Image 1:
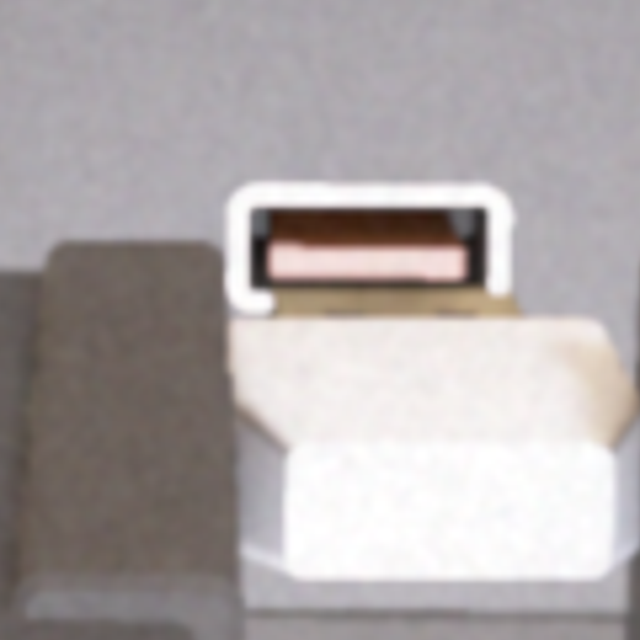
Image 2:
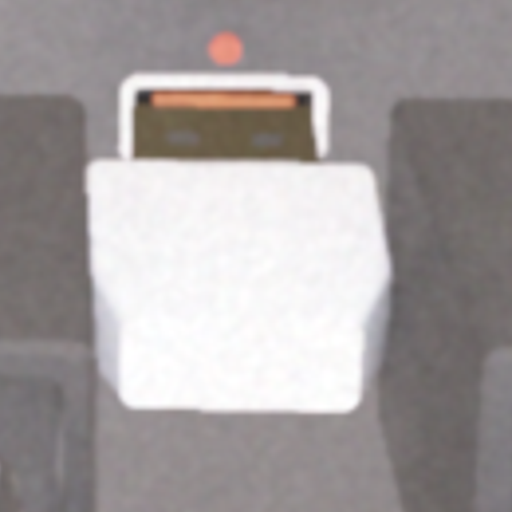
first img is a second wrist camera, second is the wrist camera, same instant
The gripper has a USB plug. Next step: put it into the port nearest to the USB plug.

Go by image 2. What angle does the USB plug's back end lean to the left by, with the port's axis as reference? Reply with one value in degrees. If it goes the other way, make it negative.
1
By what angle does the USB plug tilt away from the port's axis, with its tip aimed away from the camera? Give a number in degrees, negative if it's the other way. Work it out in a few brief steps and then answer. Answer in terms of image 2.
If it were straight, the USB plug would be seen about 21° from end-on
It's seen about 24° from end-on
Its back end leans 24 - 21 = 3° further from the camera, so its tip points nearer to the camera
=> -3
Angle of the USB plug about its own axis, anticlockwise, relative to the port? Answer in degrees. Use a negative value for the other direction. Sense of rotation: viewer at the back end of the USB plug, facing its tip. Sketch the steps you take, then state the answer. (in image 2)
Across its tip, its midline runs from (129, 134) to (312, 137)
Matched to the port, that would run from (129, 134) to (312, 137)
So it's rolled about 0°
=> 0
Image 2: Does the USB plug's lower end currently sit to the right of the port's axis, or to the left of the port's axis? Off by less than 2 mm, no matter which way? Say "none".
none
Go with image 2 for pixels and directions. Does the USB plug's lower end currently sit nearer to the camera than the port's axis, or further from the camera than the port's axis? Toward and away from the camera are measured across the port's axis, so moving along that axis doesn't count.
nearer
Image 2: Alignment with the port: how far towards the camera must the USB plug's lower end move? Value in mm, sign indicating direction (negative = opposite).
-2.1
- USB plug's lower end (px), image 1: (390, 335)
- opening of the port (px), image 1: (368, 249)
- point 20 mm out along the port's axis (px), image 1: (393, 365)
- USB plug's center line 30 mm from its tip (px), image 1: (445, 500)
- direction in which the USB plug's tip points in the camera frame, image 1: [0.00, -0.19, 0.98]
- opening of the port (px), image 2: (223, 121)
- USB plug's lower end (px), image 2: (220, 135)
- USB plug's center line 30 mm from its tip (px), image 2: (239, 349)
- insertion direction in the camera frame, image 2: [0.03, -0.32, 0.95]
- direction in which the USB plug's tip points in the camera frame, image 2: [0.05, -0.37, 0.93]
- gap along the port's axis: 8.4 mm
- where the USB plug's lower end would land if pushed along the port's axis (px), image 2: (215, 93)
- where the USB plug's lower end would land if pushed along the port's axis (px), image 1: (380, 288)
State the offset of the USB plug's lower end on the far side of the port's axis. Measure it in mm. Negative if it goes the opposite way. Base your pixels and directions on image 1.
2.1
